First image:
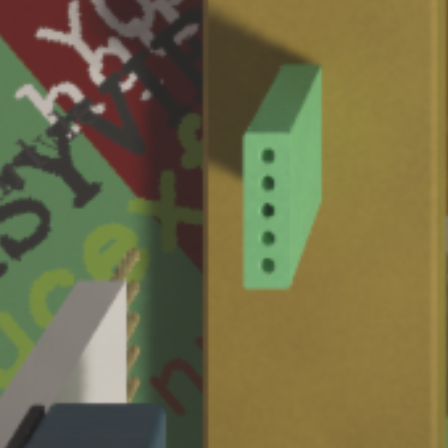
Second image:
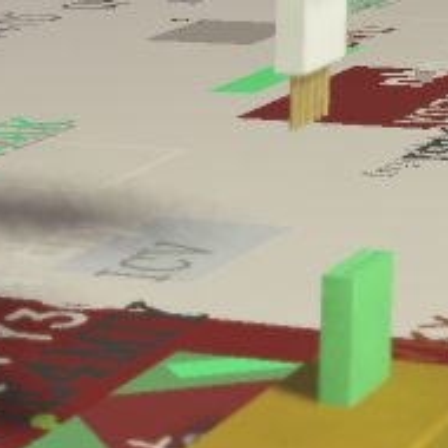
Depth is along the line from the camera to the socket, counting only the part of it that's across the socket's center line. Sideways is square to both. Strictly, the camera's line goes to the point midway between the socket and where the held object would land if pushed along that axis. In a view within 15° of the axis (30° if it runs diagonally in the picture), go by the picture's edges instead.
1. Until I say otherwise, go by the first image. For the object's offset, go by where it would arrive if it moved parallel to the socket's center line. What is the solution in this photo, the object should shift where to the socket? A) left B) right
B
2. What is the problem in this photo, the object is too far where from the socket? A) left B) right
A
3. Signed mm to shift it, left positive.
-6.1 mm
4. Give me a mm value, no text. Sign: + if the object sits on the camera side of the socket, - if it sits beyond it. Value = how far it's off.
-3.1
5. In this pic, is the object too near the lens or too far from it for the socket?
Too far
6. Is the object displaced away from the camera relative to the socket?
Yes
